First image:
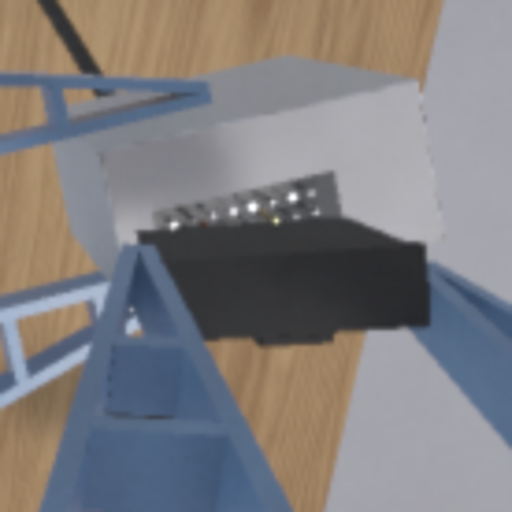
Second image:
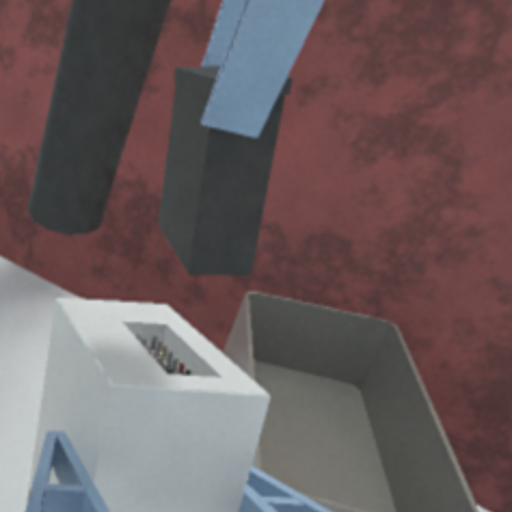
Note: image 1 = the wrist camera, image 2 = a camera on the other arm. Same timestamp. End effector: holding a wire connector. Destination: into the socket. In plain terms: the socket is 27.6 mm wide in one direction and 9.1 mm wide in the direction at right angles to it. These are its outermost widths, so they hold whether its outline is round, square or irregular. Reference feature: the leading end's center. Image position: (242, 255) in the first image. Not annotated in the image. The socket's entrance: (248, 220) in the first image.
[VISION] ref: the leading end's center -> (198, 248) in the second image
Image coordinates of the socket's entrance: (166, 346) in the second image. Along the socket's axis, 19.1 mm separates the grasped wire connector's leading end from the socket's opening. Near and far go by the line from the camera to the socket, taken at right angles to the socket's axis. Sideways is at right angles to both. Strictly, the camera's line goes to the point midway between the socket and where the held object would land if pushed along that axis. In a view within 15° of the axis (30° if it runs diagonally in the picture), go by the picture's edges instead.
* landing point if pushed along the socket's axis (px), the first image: (201, 224)
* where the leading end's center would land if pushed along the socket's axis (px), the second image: (174, 360)
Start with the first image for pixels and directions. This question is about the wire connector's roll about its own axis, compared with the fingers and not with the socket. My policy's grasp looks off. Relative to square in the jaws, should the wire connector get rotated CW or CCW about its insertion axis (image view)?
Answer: CW
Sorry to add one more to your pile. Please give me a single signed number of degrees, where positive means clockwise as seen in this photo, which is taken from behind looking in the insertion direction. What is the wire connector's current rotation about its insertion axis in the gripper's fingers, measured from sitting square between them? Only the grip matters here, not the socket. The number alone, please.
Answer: -8
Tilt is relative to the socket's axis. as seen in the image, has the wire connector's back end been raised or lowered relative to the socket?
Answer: it's been raised.
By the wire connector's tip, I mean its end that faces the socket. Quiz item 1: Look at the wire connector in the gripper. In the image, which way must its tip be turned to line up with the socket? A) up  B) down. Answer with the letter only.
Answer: A
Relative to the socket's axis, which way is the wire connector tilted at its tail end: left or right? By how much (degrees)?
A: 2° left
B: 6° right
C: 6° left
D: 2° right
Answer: C
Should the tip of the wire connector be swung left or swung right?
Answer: It should be swung left.
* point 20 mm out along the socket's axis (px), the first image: (297, 252)
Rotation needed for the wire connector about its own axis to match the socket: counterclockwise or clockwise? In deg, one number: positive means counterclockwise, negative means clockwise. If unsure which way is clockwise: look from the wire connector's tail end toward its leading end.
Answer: 8
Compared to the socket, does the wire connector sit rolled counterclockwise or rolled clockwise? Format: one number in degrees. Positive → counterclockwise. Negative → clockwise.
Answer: -8
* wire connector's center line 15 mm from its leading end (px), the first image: (269, 276)
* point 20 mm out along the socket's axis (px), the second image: (190, 235)
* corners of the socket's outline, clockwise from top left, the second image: (121, 321), (166, 323), (223, 377), (167, 374)
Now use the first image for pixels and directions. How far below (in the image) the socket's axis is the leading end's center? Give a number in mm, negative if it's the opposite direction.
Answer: 0.6
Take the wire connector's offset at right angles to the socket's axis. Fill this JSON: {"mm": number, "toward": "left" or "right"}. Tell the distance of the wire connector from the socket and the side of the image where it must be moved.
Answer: {"mm": 6.9, "toward": "right"}
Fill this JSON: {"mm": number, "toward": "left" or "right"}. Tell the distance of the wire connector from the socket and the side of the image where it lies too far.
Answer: {"mm": 6.9, "toward": "left"}
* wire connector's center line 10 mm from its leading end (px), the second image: (208, 185)
